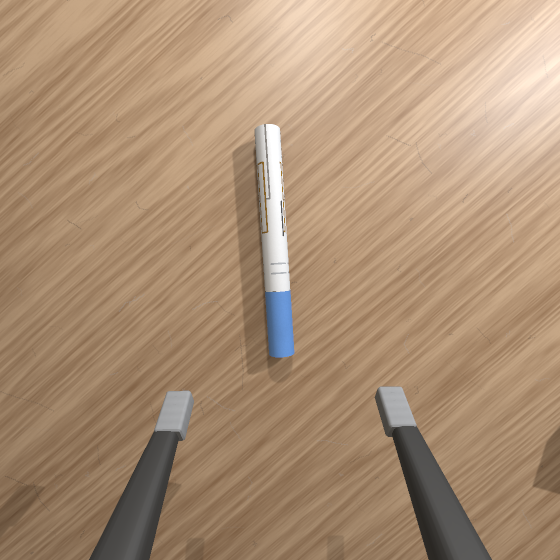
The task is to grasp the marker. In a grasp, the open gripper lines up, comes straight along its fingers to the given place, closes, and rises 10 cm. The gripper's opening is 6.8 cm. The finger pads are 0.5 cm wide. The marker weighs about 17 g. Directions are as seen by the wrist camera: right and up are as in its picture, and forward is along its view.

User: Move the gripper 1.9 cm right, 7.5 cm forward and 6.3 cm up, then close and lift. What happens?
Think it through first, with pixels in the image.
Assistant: Open fingertips: (259, 249) and (366, 246)
Their height above the table: 0.7 cm
Way in: clear.
The fingers overlap it by 1.2 cm from their tips.
Width at the pads: 1.6 cm
Once gripped, the pads press on it about 10° from head-on.
Weight: about 17 g
Center of mass: (274, 244)
The pads can hold that.
Answer: It's held firmly, and lifts cleanly.

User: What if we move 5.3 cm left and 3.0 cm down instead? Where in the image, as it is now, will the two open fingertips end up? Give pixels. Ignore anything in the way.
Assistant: (50, 477) and (232, 473)

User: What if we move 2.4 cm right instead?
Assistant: (257, 395) and (440, 391)

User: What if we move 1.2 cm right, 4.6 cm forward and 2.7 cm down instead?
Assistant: (241, 411) and (369, 409)

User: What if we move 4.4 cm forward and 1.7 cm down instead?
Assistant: (218, 395) and (347, 392)

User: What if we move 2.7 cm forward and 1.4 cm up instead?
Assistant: (210, 342) and (356, 339)

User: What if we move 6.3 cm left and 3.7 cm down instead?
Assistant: (25, 495) and (207, 492)

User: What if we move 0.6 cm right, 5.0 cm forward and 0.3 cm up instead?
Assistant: (230, 353) and (355, 350)

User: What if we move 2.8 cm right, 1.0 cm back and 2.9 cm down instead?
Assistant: (267, 493) and (469, 490)
